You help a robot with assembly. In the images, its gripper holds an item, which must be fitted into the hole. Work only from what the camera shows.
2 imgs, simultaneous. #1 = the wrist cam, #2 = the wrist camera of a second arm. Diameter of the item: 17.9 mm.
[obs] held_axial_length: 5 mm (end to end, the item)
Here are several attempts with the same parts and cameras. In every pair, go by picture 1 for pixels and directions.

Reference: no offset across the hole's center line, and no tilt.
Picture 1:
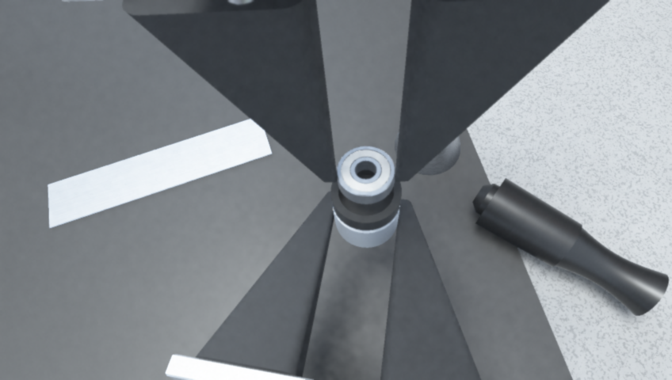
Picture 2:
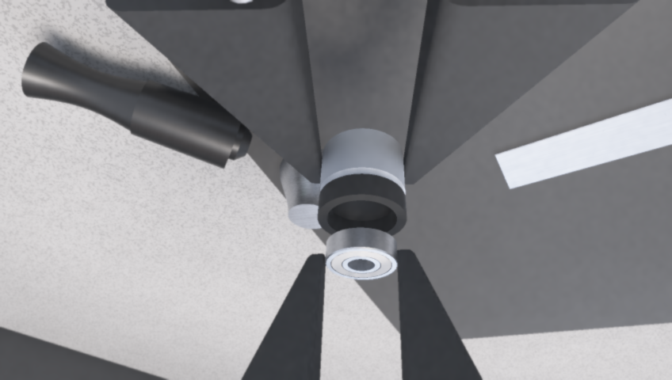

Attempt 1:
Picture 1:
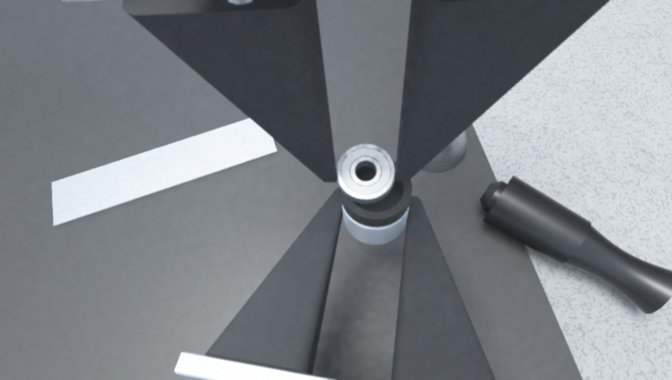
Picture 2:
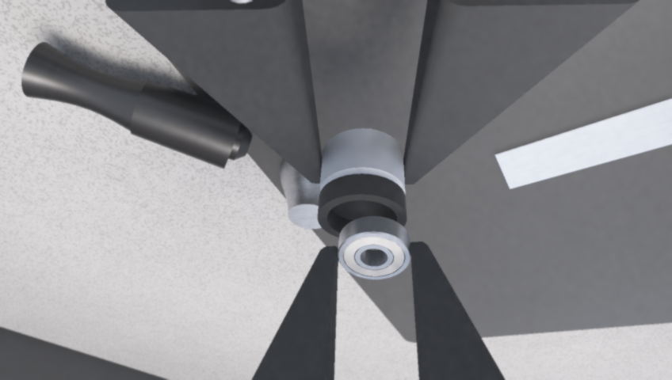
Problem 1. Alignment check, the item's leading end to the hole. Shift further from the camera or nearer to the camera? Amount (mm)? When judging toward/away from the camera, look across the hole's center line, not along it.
0.1 mm nearer
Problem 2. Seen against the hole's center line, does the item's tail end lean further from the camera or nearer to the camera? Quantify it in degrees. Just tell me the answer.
13° nearer
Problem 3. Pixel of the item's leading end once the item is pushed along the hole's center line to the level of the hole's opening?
(366, 186)
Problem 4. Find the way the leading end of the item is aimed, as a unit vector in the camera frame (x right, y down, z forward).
[0.08, 0.27, 0.96]

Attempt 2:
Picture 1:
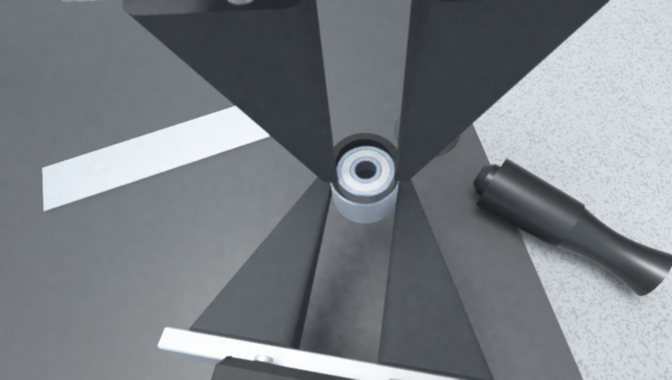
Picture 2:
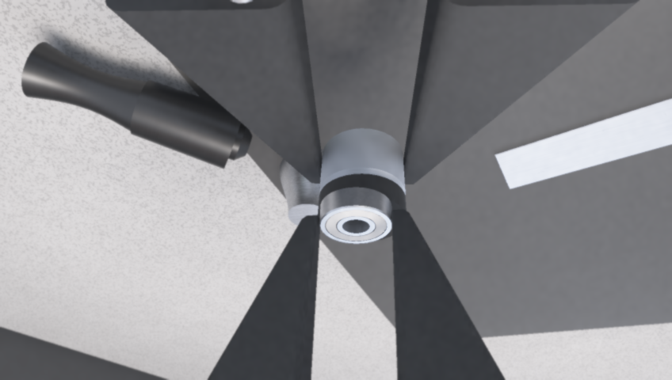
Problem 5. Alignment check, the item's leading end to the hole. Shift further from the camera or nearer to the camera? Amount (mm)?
6.4 mm further
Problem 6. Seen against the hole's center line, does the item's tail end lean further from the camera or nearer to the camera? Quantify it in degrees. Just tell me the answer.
1° further
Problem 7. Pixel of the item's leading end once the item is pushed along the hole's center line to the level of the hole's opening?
(366, 179)
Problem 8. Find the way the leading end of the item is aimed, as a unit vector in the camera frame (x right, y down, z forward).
[0.08, 0.49, 0.87]

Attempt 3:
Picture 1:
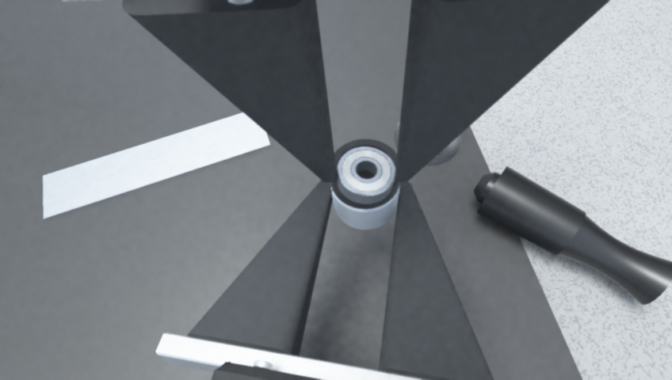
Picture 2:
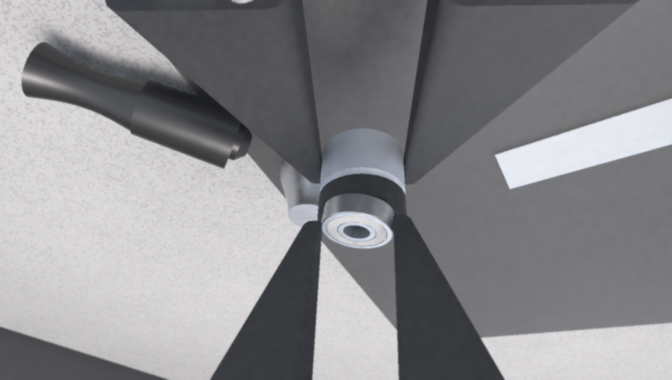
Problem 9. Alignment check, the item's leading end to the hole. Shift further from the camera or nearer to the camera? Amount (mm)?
5.0 mm further
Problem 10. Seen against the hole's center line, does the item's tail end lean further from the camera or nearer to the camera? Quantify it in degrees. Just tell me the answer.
0°
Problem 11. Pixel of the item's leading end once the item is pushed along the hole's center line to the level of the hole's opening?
(364, 181)
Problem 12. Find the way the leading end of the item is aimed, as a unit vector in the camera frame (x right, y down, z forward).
[-0.04, 0.51, 0.86]
